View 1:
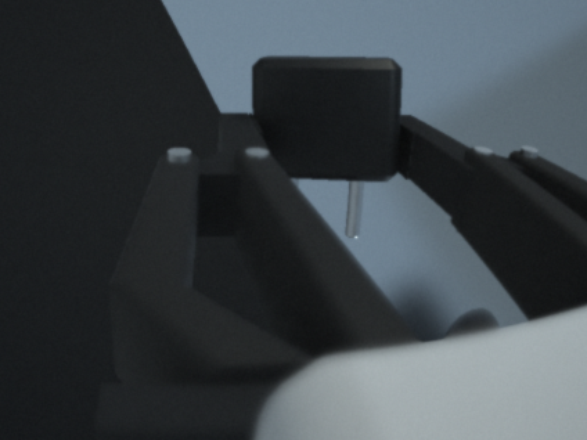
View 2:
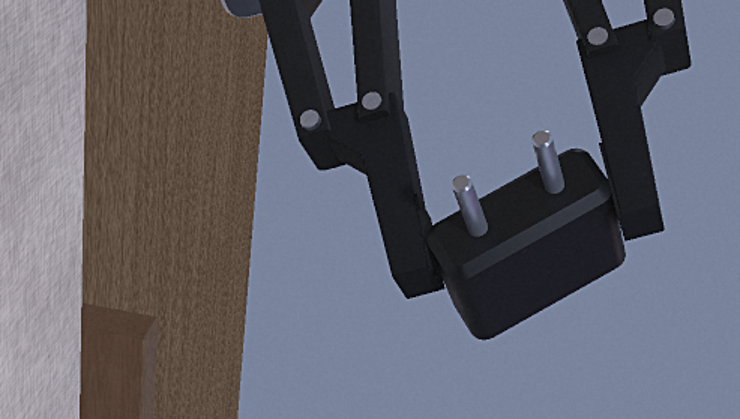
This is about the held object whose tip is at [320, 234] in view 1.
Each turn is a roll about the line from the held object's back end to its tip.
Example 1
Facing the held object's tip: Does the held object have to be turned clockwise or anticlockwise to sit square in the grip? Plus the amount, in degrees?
clockwise, 18 deg
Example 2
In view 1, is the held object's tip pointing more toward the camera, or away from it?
away
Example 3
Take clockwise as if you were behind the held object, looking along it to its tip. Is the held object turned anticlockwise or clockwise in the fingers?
clockwise
